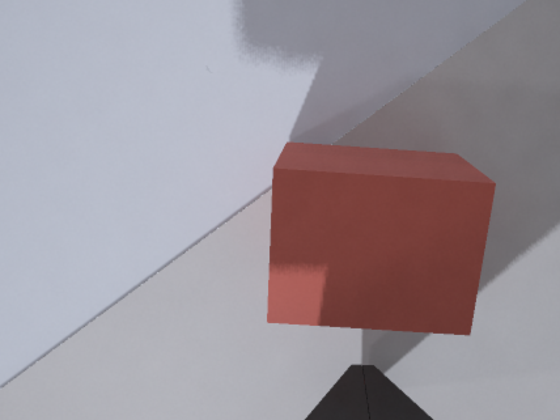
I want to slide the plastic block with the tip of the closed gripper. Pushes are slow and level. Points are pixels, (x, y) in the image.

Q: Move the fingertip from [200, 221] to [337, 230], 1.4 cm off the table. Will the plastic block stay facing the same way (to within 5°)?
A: Yes
